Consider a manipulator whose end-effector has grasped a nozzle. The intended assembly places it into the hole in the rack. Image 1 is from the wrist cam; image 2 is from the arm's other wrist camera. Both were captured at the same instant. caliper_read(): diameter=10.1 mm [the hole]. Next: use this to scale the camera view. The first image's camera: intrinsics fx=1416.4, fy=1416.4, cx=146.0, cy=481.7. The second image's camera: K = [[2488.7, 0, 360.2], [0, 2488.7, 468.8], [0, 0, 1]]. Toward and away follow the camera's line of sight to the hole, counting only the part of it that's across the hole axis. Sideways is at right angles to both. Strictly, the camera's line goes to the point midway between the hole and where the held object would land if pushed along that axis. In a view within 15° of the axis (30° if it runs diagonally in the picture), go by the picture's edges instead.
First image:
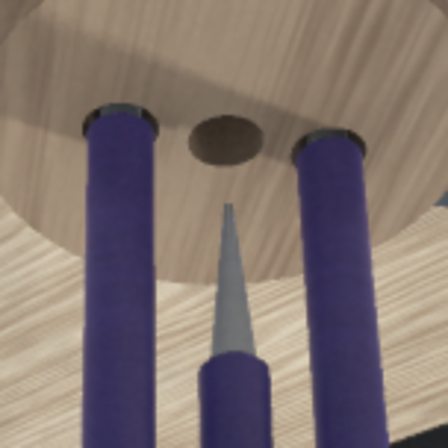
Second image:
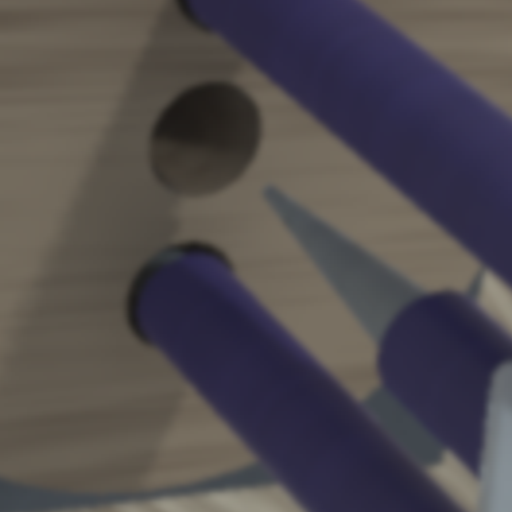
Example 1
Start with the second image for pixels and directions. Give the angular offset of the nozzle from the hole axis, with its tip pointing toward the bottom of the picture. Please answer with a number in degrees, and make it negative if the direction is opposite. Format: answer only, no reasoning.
0
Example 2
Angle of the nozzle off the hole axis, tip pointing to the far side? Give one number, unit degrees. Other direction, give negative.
0
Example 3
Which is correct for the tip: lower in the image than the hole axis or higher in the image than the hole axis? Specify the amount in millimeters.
Higher, 0.4 mm
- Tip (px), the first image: [228, 205]
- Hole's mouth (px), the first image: [225, 141]
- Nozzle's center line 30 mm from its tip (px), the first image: [235, 406]
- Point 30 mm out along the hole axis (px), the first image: [233, 332]
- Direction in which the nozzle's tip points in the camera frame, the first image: [0.00, -0.89, 0.46]
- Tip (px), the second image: [268, 191]
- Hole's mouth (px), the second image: [205, 140]
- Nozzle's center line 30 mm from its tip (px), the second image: [465, 377]
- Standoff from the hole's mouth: 10.1 mm
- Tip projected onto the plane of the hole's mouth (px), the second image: [211, 138]
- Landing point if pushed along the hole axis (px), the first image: [226, 144]
